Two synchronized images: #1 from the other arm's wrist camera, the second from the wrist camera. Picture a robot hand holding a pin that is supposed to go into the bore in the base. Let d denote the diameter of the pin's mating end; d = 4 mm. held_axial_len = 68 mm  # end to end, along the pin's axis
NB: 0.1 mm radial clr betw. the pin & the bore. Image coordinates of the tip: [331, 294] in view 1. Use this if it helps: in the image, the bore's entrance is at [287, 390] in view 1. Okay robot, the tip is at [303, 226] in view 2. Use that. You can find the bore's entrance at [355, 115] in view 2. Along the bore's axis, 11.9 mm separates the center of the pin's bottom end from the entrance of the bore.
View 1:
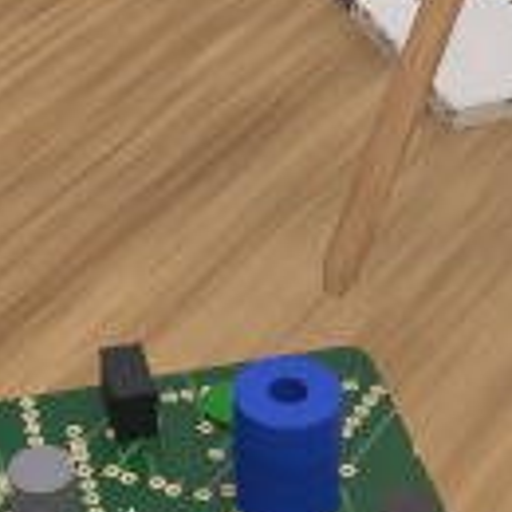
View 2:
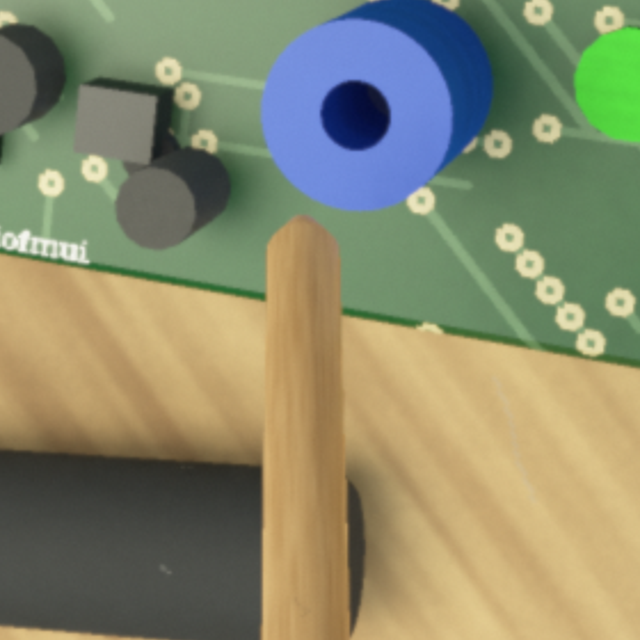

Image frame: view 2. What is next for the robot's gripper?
Swing the pin's rear end 12° to the left and 26° toward the top of the picture, pivoting on its tip. Move the pin 5 mm toward the top of the picture. Then guide it straight in.
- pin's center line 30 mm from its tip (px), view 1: [433, 23]
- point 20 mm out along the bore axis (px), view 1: [289, 237]
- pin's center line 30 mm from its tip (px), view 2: [305, 616]
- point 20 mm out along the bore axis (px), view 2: [275, 168]
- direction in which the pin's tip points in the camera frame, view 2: [0.10, -0.54, 0.83]
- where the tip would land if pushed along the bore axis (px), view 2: [348, 190]
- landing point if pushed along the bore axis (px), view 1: [329, 383]
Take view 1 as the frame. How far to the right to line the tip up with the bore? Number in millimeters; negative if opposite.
-4
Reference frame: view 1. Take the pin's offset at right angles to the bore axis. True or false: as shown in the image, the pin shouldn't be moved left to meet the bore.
False
